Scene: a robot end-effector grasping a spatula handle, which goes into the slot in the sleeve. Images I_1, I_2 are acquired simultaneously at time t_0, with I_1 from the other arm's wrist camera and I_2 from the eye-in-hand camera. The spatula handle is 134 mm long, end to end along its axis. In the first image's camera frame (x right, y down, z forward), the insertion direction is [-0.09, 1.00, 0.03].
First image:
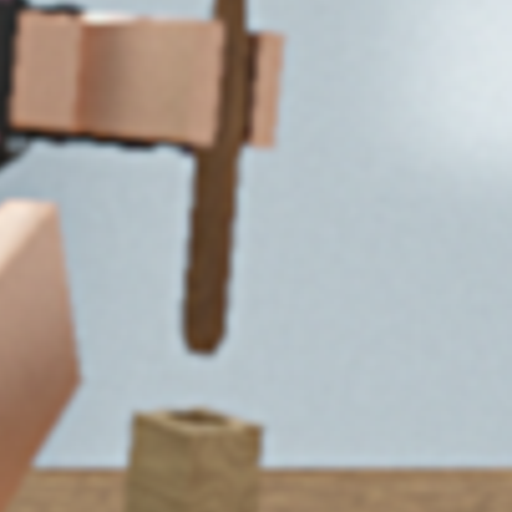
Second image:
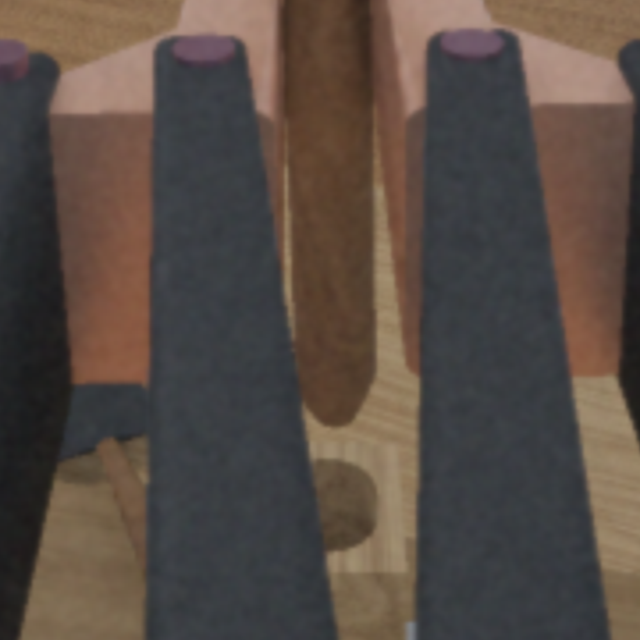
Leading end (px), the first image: [201, 354]
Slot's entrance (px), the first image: [198, 418]
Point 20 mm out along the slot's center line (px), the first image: [206, 316]
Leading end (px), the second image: [337, 407]
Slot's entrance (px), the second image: [328, 503]
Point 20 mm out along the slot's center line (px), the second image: [324, 362]
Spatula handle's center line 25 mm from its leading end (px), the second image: [332, 221]
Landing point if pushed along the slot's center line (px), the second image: [339, 496]
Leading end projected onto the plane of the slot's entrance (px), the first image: [195, 419]
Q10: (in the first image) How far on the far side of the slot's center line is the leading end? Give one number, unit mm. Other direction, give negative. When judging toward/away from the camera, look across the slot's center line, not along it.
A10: -2
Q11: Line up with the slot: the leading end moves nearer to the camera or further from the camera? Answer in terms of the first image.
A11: Further
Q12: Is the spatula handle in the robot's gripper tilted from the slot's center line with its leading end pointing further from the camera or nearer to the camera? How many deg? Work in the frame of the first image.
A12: Nearer, 1°
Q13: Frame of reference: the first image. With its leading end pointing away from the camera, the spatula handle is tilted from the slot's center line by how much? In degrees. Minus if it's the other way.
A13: -1
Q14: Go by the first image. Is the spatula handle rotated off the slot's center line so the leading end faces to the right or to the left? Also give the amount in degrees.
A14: 0°
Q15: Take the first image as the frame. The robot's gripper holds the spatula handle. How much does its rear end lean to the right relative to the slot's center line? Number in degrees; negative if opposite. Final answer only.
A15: 0
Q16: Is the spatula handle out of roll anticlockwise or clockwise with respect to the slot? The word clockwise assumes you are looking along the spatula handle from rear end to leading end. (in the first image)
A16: Clockwise
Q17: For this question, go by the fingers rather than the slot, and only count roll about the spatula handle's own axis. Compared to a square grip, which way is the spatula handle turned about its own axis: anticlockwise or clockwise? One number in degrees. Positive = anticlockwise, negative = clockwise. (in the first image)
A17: -18
